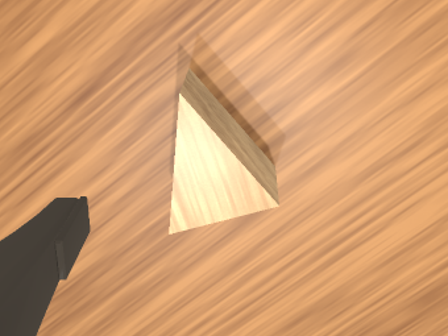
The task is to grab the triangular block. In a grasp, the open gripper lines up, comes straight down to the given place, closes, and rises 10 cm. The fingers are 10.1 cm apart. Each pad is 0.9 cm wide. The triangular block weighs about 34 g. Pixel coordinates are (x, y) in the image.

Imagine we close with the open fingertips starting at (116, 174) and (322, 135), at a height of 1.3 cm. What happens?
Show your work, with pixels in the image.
Way in: clear.
The fingers overlap it by 2.3 cm from their tips.
Width at the pads: 3.7 cm
Once gripped, the pads press on it about 20° from head-on.
Weight: about 34 g
Center of mass: (212, 160), 0.1 cm horizontally from the middle of where it's gripped
The pads can hold that.
Answer: It's held firmly, and lifts cleanly.
